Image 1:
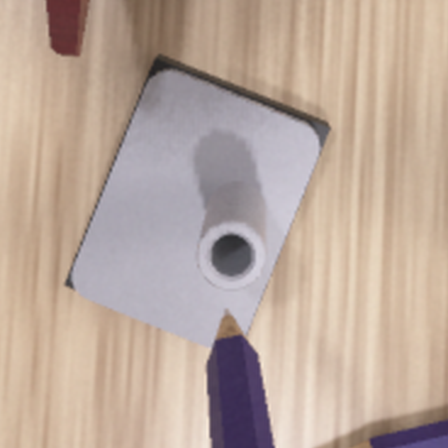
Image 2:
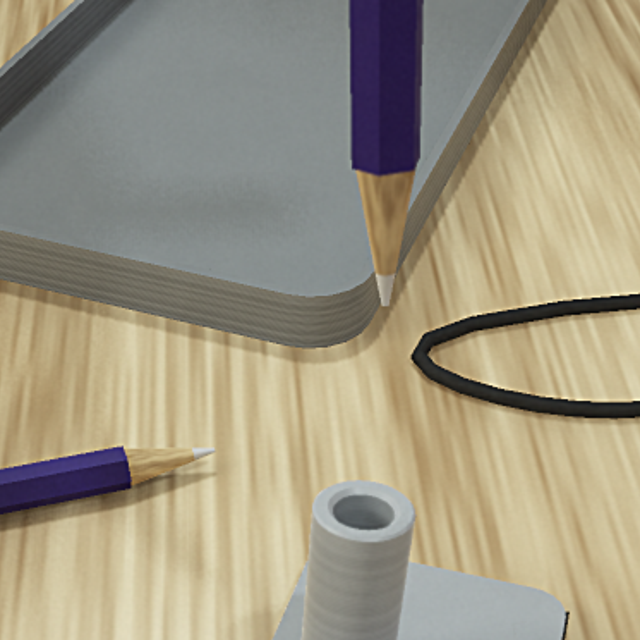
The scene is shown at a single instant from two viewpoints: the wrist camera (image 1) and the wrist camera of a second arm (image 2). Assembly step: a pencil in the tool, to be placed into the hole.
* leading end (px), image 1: [226, 310]
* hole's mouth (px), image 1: [231, 256]
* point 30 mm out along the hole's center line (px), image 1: [224, 311]
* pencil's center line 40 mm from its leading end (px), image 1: [241, 438]
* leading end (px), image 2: [385, 305]
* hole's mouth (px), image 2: [364, 508]
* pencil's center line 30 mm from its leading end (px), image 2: [386, 51]
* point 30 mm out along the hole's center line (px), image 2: [386, 316]
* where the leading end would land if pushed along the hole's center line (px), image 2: [361, 512]
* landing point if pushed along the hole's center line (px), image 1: [233, 251]
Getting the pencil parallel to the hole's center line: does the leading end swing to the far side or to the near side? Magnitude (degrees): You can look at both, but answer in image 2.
far side, 1°
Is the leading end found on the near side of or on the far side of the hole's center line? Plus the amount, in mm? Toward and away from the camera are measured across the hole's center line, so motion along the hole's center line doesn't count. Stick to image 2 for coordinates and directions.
near side, 1.1 mm
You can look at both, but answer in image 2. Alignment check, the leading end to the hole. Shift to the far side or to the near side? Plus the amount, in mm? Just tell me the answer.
far side, 1.1 mm
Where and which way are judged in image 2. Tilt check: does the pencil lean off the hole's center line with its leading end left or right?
right
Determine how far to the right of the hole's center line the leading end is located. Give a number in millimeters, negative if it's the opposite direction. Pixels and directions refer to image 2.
-0.3
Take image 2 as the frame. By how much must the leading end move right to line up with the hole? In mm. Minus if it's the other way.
0.3
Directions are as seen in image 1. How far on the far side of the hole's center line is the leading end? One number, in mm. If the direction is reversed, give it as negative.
-1.0
